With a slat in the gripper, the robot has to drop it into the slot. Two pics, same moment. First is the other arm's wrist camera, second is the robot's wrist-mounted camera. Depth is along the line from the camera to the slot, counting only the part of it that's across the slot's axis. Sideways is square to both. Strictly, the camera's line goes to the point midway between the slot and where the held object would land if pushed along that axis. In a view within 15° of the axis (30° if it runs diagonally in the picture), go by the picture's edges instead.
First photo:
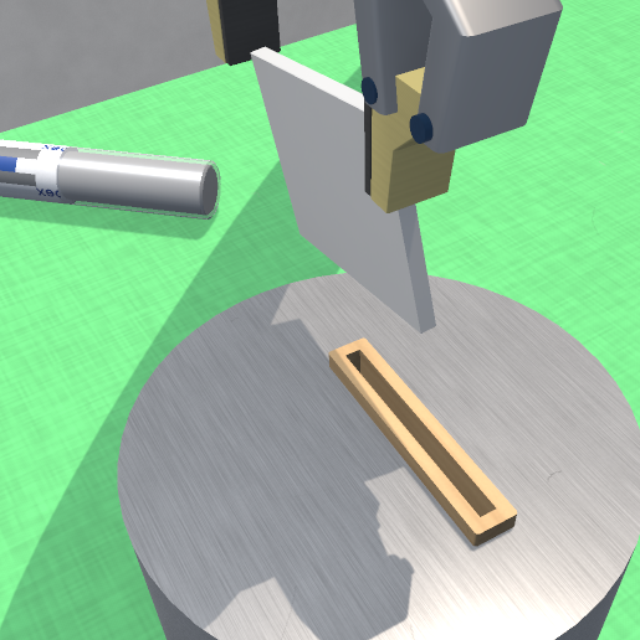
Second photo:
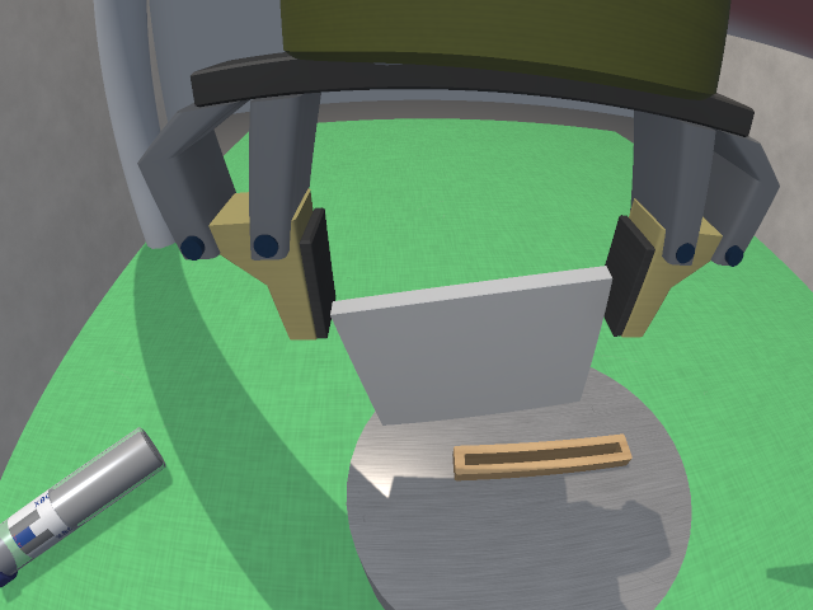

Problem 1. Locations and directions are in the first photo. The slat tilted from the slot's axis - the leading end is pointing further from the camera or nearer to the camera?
nearer
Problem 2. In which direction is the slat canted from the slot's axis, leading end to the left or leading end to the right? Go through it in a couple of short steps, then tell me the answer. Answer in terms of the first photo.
Leading end at (361, 275)
50 mm back along its center line: (318, 88)
If it were straight, that would be at (359, 93)
The difference has a component of 42.8 px to the left
At about 4.61 px/mm, that's 42.8 / 4.61 = 9.3 mm
Its back end leans asin(9.3 / 50) = 11° that way, so its leading end points to the right
So: right
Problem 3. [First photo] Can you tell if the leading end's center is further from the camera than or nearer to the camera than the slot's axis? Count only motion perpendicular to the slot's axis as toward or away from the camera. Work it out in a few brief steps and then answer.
The first photo: leading end at (361, 275), slot at (414, 425)
The second photo: leading end at (481, 410), slot at (547, 454)
Let g be the gap along the axis, d the offset away from the first photo's camera, and s the offset to the right in the first photo
s ≈ -14.6 mm
In the first photo it looks 37.4 mm out along the axis: 0.65 g + 0.76 d + 0.04 s = 37.4
In the second photo it looks -24.8 mm across the axis (right is positive): -1.0 d - 0.04 s = -24.8
Solving: g = 28.8 mm, d = 25.4 mm
So: further
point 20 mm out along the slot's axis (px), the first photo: (417, 371)
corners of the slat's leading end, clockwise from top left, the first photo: (300, 234), (312, 228), (436, 326), (421, 334)
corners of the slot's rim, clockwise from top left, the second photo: (464, 454), (619, 442), (622, 452), (465, 465)
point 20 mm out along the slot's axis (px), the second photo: (562, 424)
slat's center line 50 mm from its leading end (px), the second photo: (472, 296)
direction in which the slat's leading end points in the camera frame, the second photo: [0.17, 0.69, 0.71]
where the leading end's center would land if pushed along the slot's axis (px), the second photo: (470, 455)
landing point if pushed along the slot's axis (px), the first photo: (361, 355)
